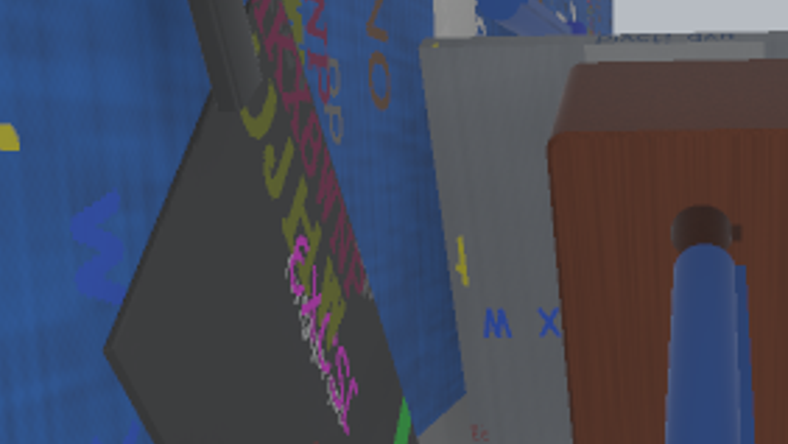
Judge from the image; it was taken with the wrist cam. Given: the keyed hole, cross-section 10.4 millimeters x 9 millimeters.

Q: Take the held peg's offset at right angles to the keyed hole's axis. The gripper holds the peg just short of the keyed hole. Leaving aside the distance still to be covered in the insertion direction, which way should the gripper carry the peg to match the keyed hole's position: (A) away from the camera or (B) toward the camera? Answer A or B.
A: B

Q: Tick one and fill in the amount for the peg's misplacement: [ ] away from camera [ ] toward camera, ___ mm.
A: Away from camera, 1 mm

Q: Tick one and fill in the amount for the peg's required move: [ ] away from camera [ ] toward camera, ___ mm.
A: Toward camera, 1 mm
